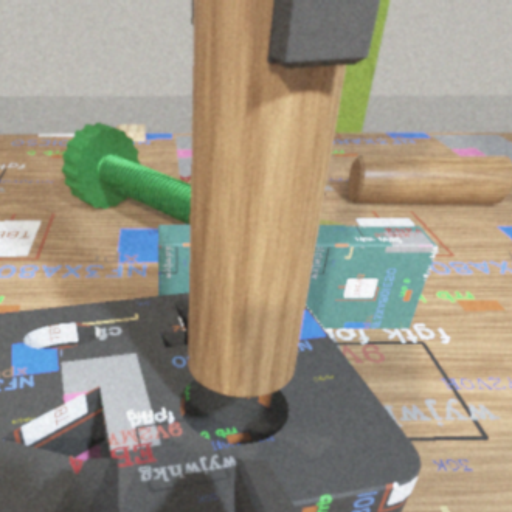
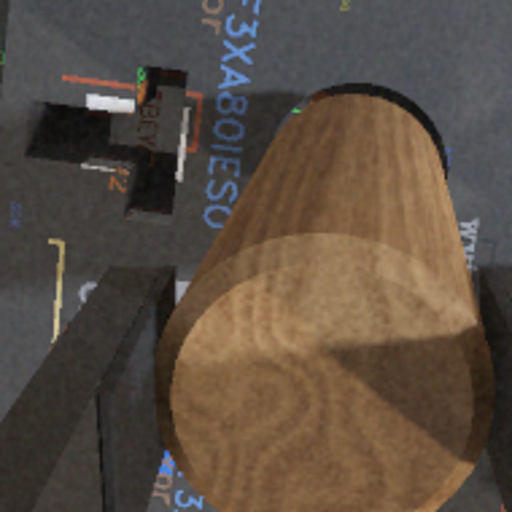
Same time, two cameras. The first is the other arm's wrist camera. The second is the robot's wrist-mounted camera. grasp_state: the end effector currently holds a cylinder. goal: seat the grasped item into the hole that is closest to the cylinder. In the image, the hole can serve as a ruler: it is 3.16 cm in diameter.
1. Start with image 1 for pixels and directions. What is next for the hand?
Move the cylinder 1.1 mm toward the camera. Then guide it straight in.
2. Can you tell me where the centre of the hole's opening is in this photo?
[233, 404]
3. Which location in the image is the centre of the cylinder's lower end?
[240, 368]
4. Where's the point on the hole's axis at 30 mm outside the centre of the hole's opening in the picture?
[242, 317]
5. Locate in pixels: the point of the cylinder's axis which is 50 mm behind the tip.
[256, 186]
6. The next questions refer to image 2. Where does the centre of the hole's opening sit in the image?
[357, 172]
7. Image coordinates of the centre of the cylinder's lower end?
[353, 180]
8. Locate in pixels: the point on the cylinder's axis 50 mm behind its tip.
[341, 263]
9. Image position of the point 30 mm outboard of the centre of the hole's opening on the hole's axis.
[357, 211]
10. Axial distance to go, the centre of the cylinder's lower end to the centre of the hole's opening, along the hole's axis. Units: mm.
12.6 mm
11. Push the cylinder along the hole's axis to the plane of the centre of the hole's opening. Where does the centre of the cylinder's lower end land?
[353, 166]
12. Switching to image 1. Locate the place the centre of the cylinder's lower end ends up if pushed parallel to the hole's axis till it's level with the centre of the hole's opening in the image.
[236, 402]
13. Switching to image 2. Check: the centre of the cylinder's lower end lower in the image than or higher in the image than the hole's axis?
higher
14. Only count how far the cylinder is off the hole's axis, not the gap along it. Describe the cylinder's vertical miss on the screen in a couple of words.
Too far up
